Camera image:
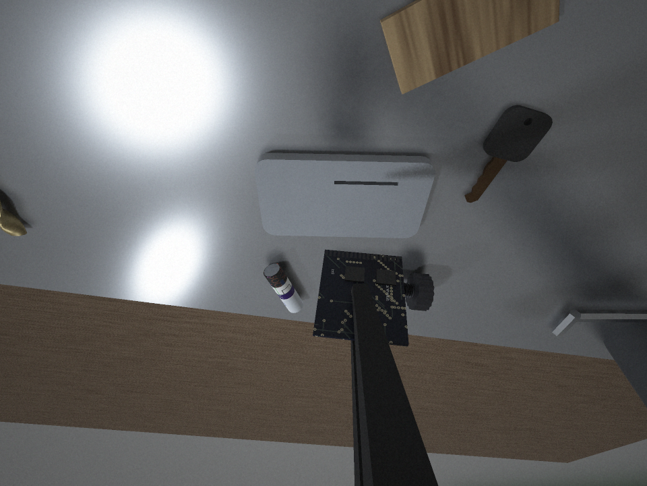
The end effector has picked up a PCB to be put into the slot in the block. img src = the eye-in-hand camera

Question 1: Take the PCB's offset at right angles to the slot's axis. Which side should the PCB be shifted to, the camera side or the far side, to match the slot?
The camera side, 5.5 mm.
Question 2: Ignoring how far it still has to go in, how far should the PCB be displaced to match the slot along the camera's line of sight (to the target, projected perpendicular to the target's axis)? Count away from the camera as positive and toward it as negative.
-5.5 mm
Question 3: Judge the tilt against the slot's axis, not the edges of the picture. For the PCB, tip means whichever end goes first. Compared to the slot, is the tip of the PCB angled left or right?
Right.
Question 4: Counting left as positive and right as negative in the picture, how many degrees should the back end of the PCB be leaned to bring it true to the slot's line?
-6°
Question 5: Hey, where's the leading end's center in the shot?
x=362, y=253
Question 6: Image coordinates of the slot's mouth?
x=366, y=183
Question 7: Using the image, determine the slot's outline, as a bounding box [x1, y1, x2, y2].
[334, 180, 398, 185]
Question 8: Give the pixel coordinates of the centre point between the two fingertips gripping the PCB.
x=358, y=293
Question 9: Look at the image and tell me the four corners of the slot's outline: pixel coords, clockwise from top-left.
x=334, y=180, x=398, y=182, x=397, y=185, x=334, y=184
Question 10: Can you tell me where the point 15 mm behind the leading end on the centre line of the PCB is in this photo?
x=362, y=278
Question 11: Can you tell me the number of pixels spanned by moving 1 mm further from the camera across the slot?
1.4
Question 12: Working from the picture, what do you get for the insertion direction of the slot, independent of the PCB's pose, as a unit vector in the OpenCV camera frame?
[0.02, -0.70, 0.72]
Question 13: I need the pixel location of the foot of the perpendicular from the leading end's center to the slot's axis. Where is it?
x=375, y=244
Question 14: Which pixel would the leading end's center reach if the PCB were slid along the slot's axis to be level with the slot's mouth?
x=356, y=192
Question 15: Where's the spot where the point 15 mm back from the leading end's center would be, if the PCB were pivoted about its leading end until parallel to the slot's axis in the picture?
x=365, y=277
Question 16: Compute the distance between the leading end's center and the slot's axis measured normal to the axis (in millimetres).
8.6 mm
